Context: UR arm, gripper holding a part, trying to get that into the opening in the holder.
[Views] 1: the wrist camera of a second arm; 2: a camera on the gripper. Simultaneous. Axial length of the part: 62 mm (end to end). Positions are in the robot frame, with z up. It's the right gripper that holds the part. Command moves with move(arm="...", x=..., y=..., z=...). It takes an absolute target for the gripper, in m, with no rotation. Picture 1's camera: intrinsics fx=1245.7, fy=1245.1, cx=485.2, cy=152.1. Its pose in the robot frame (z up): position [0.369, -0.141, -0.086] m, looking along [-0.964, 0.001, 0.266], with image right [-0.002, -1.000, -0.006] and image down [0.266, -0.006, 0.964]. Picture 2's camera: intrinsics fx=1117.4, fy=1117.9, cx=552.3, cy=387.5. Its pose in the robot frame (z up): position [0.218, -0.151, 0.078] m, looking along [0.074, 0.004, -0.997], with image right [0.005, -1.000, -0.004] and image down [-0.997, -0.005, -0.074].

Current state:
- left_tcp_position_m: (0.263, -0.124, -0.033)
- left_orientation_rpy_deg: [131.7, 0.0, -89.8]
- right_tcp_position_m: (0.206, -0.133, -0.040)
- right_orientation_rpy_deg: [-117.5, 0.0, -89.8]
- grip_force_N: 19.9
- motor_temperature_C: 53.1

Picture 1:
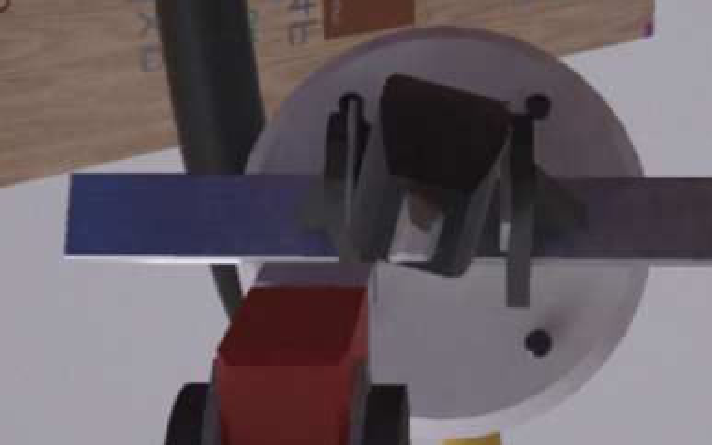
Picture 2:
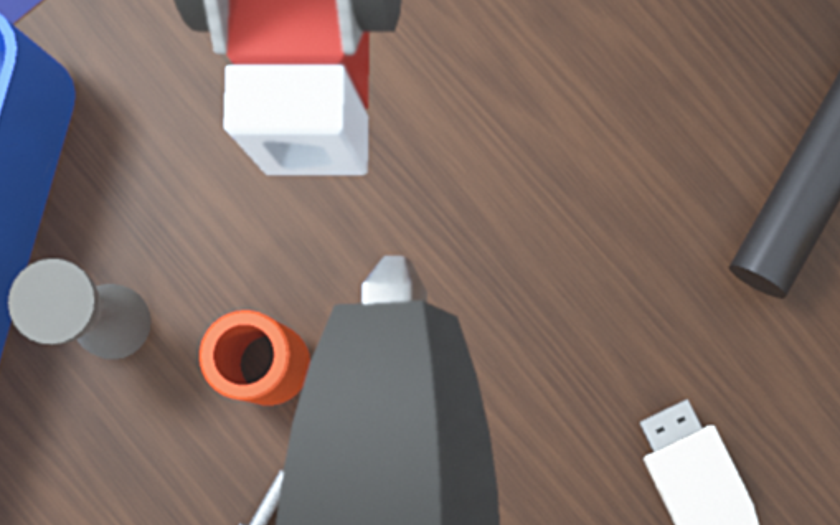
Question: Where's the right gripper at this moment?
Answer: (0.206, -0.133, -0.040)
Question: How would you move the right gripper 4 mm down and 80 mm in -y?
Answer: move(arm="right", x=0.206, y=-0.213, z=-0.044)
